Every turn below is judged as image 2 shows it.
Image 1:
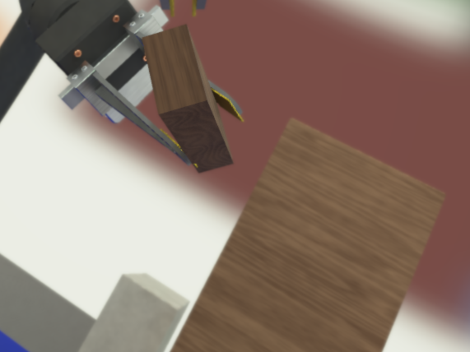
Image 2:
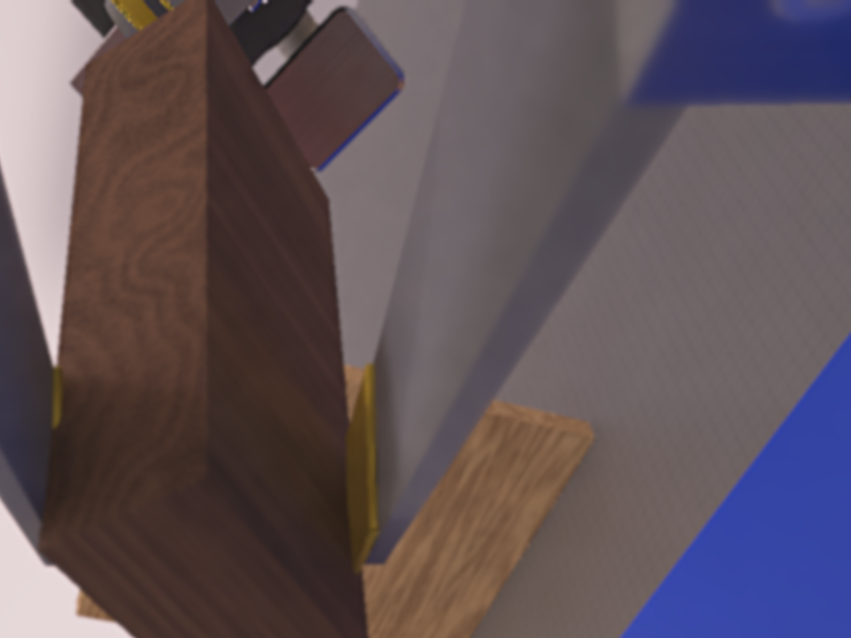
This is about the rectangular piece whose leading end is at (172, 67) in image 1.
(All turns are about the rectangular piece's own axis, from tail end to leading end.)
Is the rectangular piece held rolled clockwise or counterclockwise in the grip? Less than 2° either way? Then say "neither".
Counterclockwise

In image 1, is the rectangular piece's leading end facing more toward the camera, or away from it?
Toward
